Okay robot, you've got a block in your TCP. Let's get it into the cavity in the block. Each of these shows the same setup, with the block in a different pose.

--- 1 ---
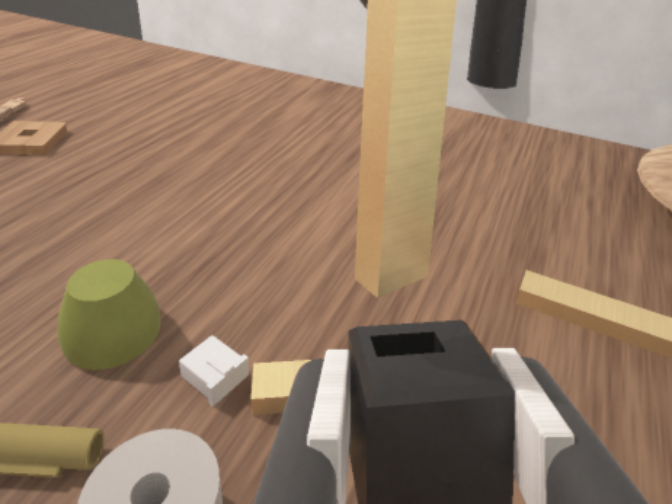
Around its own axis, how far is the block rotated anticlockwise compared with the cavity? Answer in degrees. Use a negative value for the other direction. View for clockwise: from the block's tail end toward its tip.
29

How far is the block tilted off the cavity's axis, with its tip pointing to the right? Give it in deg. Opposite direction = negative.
-3

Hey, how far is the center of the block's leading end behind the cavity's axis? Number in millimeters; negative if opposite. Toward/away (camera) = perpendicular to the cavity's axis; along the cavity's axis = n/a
-0.9

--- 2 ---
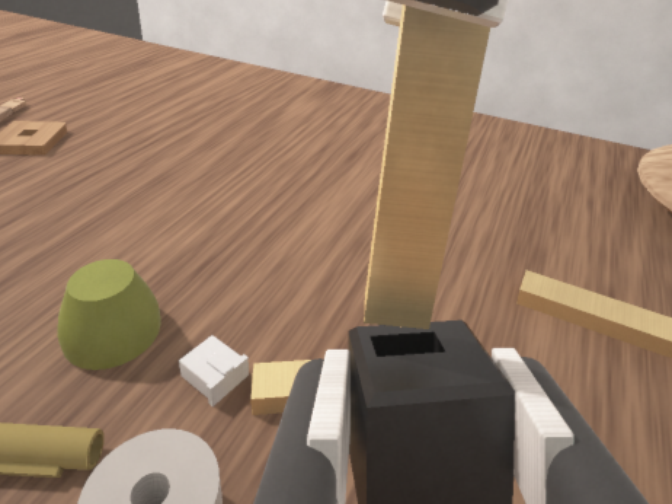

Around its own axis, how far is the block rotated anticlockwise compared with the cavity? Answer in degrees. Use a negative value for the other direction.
-9

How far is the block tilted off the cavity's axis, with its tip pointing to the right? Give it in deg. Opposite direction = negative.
-7

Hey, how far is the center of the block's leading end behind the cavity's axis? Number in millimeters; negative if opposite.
-0.7

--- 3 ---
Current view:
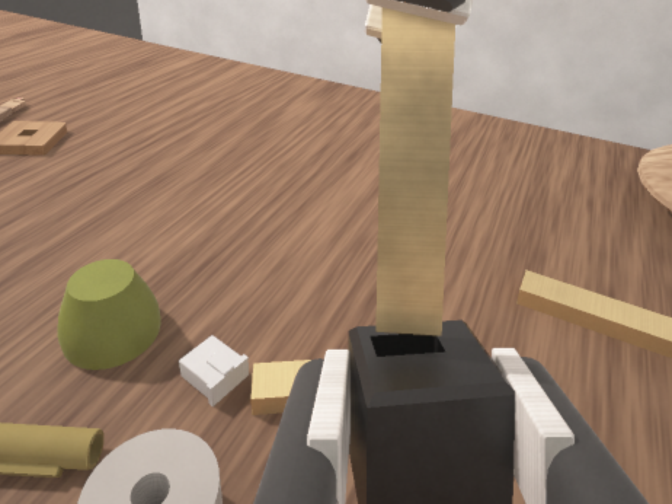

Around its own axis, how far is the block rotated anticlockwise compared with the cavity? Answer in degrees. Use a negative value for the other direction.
-14

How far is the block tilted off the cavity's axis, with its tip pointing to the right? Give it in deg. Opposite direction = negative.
-1

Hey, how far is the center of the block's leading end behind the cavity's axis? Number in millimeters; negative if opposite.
-0.2

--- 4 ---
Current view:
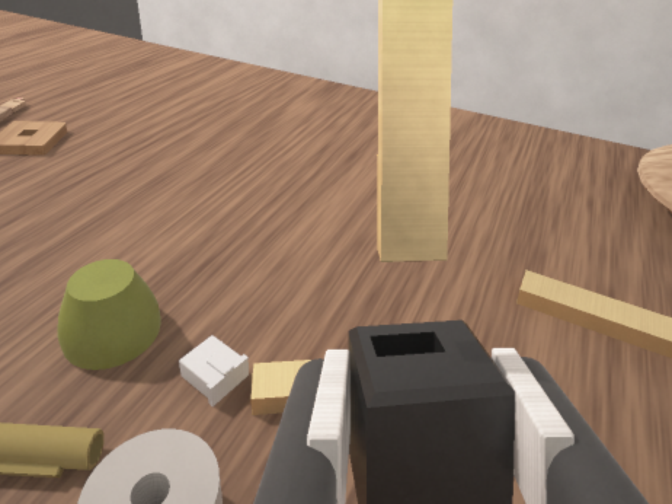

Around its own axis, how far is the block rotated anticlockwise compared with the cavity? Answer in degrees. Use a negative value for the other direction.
-4

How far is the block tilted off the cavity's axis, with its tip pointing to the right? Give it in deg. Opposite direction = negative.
0

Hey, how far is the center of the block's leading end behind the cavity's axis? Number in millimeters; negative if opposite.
-0.1

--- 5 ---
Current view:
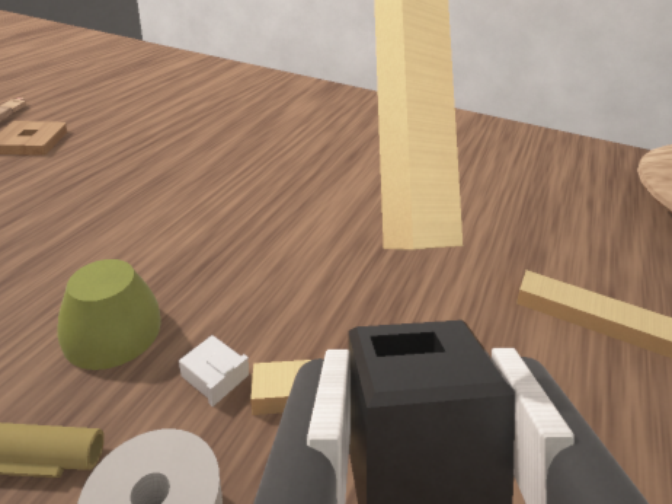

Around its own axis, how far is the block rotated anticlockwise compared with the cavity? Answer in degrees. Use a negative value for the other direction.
32

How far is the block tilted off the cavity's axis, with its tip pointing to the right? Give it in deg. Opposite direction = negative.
4

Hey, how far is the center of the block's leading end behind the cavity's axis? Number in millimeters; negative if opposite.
-10.7

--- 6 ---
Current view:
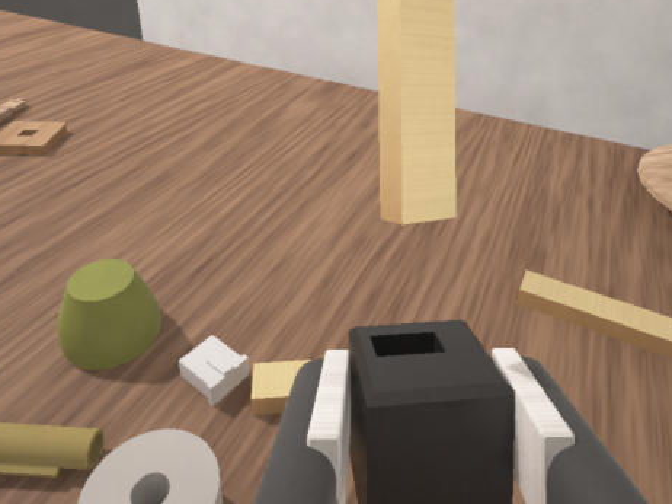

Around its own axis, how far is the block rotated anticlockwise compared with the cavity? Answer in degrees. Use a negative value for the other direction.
23

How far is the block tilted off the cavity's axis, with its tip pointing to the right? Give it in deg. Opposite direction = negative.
2

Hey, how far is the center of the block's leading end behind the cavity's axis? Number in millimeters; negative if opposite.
-1.2

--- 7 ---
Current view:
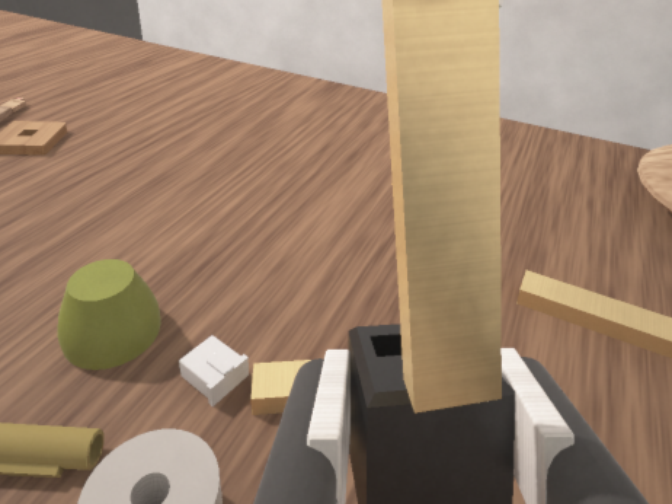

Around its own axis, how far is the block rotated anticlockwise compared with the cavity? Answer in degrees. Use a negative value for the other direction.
-1

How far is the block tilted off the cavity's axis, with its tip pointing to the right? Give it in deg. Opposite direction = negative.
3

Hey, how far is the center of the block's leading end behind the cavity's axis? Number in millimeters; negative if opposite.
-30.8

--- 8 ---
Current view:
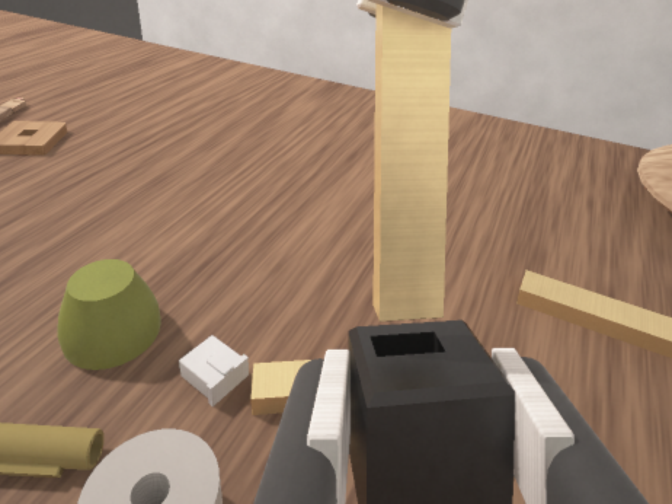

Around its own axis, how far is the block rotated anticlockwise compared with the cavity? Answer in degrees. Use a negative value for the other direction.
0

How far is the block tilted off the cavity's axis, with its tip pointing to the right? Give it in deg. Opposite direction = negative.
0

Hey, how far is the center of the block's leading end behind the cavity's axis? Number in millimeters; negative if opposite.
0.0
